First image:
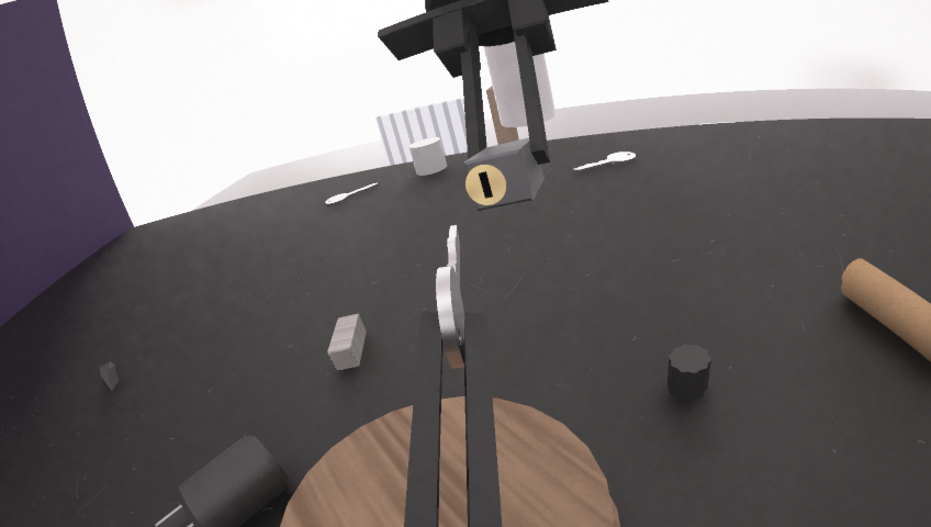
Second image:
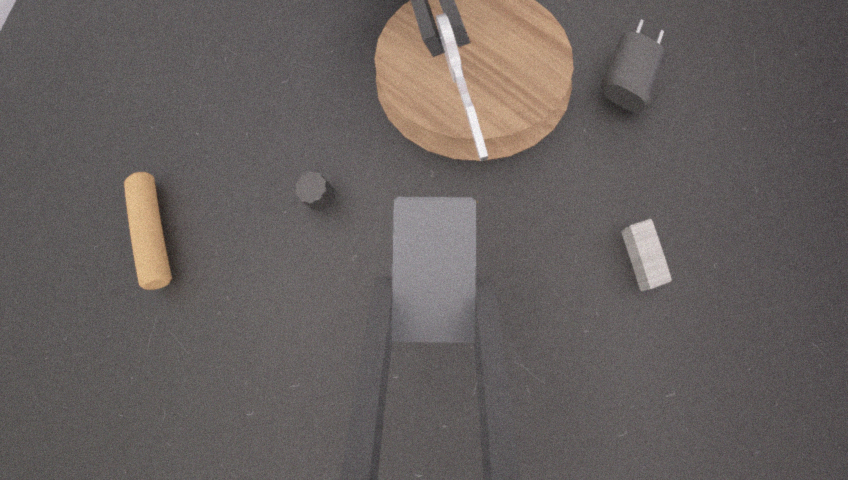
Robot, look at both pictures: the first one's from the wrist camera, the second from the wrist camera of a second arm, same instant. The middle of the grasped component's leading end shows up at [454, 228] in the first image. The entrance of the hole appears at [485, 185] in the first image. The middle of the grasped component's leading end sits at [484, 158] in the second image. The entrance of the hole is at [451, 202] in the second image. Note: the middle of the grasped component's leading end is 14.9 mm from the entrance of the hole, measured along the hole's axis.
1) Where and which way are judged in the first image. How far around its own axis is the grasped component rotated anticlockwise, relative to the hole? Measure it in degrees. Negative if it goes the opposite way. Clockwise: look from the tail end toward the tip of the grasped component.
-7
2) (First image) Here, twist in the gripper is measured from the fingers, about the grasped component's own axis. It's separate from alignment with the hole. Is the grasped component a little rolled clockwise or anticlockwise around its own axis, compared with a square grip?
Anticlockwise
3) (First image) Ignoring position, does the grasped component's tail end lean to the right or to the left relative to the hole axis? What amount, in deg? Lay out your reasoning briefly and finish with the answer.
Tip at [454, 228]
50 mm back along its center line: [453, 327]
If it were straight, that would be at [393, 294]
The difference has a component of 54.6 px to the right
At about 3.93 px/mm, that's 54.6 / 3.93 = 13.9 mm
Its tail end leans asin(13.9 / 50) = 16° that way, so its tip points to the left
So: 16° right
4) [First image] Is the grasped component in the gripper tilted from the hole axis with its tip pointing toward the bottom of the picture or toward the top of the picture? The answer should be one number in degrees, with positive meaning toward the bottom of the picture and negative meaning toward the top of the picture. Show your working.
Tip at [454, 228]
50 mm back along its center line: [453, 327]
If it were straight, that would be at [393, 294]
The difference has a component of 30.7 px toward the bottom of the picture
At about 3.64 px/mm, that's 30.7 / 3.64 = 8.4 mm
Its tail end leans asin(8.4 / 50) = 10° that way, so its tip points toward the top of the picture
So: -10
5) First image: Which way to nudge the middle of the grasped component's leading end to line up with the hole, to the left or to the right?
Right
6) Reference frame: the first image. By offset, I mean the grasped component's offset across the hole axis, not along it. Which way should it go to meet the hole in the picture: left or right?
Right
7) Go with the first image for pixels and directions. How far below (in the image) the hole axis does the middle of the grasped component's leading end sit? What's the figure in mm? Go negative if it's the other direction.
12.0
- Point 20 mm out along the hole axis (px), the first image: [471, 199]
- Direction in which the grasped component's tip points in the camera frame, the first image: [-0.02, -0.55, 0.84]
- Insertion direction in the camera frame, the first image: [0.26, -0.39, 0.89]
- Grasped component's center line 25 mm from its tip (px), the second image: [464, 93]
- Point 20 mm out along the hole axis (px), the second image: [451, 132]
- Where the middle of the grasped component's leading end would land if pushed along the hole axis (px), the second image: [484, 207]
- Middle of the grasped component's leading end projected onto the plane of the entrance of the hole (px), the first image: [466, 216]
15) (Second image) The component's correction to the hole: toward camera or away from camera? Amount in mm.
Toward camera, 10.4 mm.
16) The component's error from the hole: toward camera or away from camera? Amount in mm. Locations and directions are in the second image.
Away from camera, 10.4 mm.
